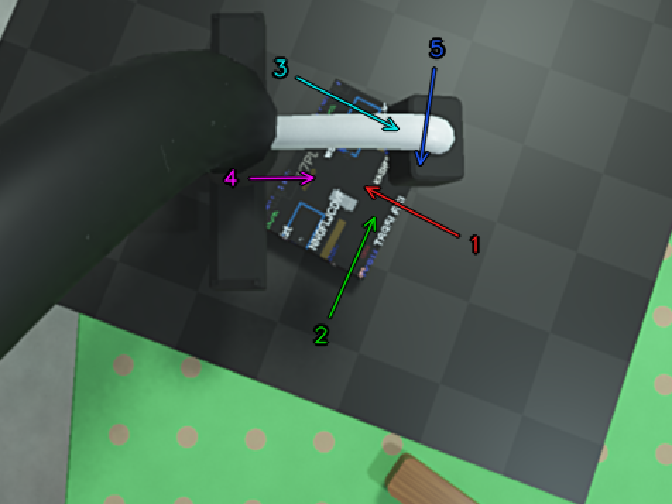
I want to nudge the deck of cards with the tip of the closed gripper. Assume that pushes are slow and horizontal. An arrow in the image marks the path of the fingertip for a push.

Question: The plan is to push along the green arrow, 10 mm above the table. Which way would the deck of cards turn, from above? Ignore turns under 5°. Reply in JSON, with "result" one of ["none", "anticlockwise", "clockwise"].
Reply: {"result": "anticlockwise"}
